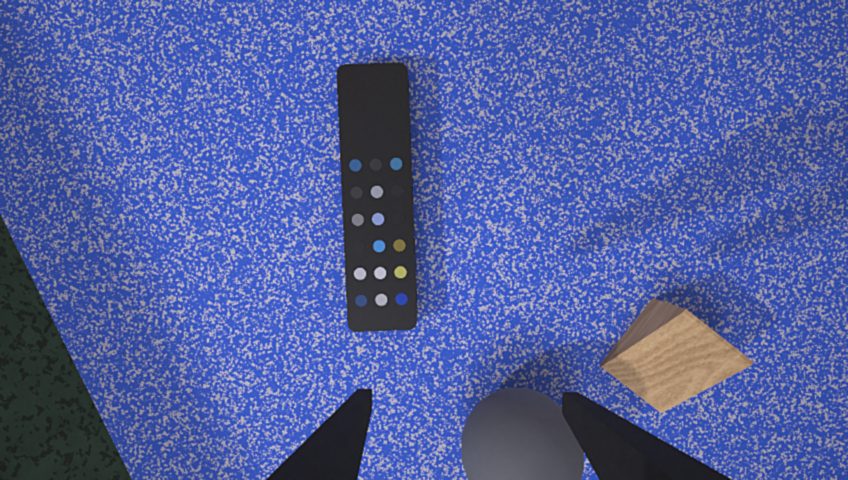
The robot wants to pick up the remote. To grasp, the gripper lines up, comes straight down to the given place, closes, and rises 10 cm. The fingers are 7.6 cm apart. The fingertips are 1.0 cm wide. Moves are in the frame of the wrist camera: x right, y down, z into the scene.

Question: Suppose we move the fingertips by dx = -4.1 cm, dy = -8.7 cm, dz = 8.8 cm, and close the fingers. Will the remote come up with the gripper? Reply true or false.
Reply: true

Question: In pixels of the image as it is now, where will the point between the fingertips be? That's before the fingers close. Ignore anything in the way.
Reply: (384, 202)

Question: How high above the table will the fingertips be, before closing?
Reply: 0.9 cm
